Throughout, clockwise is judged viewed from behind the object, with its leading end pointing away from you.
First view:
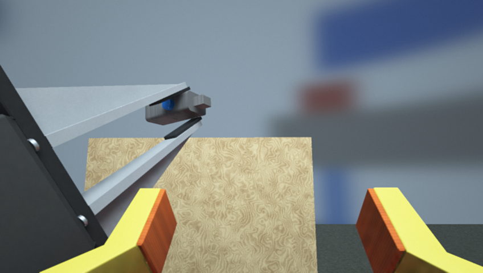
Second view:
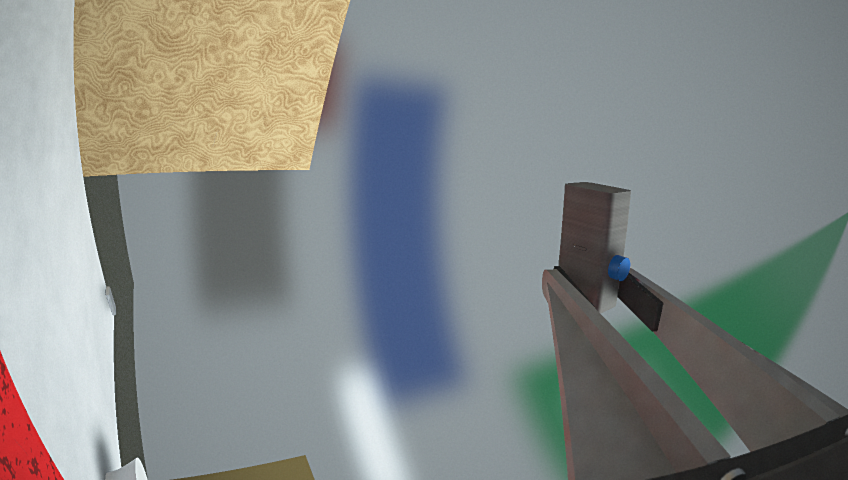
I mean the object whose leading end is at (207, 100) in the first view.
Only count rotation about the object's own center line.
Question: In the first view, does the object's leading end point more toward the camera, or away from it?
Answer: Toward

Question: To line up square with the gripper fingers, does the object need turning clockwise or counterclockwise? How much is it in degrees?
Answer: Clockwise, 32 degrees

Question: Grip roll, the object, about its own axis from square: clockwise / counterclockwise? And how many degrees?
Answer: Counterclockwise, 32 degrees
